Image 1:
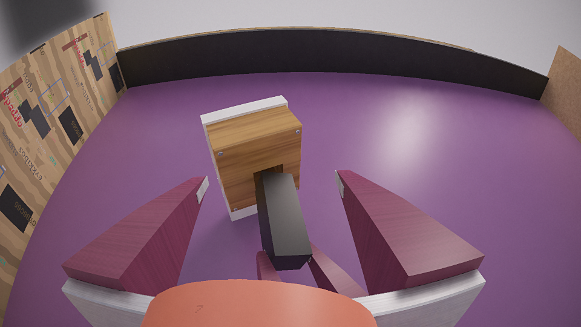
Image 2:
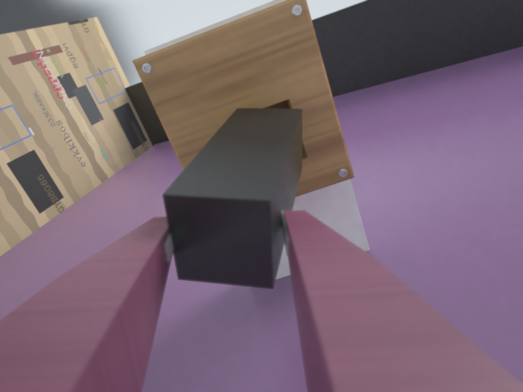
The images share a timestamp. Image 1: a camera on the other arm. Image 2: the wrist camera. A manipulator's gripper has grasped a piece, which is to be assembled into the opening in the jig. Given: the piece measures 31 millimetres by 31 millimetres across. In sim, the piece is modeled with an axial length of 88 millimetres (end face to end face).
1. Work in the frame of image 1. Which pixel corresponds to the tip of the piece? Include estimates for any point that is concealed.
[273, 183]
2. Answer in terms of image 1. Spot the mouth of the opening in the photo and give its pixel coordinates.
[269, 179]
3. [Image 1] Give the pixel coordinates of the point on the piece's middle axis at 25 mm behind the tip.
[276, 202]
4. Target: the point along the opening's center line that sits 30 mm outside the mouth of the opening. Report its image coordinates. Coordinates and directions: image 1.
[280, 200]
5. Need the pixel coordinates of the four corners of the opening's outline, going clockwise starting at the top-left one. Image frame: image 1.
[253, 173], [283, 163], [283, 184], [256, 193]
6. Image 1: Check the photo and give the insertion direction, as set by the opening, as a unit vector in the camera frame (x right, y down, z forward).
[-0.41, -0.64, 0.65]
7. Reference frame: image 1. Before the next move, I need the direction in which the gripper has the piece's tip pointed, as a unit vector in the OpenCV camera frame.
[-0.18, -0.69, 0.70]
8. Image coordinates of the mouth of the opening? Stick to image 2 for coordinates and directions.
[268, 139]
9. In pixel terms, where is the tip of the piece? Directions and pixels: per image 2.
[270, 139]
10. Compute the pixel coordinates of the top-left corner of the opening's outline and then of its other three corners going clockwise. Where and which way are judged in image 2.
[227, 121], [289, 98], [307, 157], [250, 177]
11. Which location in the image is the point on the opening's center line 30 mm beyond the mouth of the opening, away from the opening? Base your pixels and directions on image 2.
[272, 158]
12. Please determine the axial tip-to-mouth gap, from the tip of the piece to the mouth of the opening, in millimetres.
8.5
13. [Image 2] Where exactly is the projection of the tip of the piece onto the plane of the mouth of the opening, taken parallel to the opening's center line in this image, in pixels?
[269, 135]
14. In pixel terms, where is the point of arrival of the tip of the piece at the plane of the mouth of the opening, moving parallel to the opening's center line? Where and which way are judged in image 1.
[270, 177]
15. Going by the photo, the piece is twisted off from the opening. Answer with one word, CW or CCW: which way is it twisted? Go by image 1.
CW
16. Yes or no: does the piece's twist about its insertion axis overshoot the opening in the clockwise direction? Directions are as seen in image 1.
Yes
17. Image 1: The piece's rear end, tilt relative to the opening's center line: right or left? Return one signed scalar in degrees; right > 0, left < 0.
-13
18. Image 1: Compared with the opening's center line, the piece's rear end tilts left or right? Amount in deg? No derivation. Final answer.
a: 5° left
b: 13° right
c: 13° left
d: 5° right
c
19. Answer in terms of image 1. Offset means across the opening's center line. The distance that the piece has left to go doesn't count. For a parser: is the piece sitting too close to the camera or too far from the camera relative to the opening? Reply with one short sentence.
It is too close to the camera.
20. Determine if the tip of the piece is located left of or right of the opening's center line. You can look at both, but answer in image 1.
right
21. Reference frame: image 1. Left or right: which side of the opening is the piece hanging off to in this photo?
right
